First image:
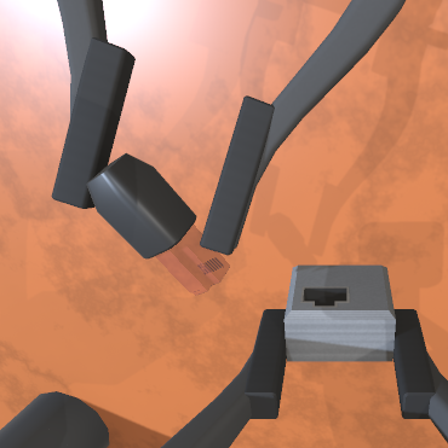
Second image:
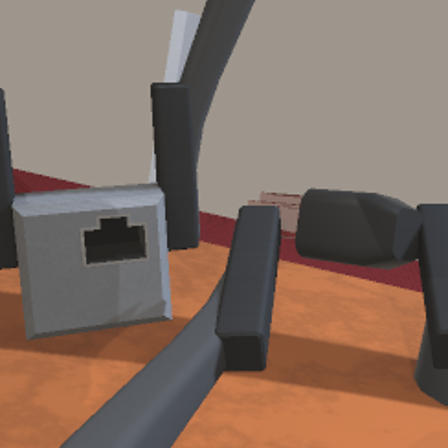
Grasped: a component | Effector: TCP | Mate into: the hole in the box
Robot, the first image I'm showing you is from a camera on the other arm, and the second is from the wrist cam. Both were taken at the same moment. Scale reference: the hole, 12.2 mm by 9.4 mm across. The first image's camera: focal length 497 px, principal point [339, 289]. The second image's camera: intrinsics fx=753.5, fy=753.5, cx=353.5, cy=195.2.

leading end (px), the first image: [210, 280]
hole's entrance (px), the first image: [325, 294]
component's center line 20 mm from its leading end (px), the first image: [157, 223]
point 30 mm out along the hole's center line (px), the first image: [323, 193]
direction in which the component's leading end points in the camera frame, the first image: [0.53, 0.70, 0.49]
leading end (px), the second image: [264, 219]
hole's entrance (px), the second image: [115, 244]
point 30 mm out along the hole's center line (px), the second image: [127, 285]
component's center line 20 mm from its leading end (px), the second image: [337, 227]
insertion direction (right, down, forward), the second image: [-0.36, -0.18, 0.91]
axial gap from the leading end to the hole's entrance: 7.2 mm
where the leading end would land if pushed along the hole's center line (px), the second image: [255, 212]
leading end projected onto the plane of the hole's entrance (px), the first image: [214, 302]
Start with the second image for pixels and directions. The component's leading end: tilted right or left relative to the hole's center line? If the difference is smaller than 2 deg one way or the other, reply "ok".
left
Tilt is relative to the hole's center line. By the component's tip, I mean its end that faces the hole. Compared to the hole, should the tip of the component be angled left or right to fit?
Right.
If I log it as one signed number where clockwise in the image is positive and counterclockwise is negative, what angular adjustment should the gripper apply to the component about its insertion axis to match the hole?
-17°
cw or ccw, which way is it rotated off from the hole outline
cw
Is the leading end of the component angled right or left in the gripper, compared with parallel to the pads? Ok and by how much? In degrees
53 deg left
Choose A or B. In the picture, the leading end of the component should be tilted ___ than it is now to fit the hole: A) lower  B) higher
B
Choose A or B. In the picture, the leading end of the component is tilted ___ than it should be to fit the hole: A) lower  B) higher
A
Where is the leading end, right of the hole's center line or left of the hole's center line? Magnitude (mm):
30.3 mm right
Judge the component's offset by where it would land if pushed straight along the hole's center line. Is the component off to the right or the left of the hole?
It's off to the right.
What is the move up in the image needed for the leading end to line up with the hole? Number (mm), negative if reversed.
-4.5
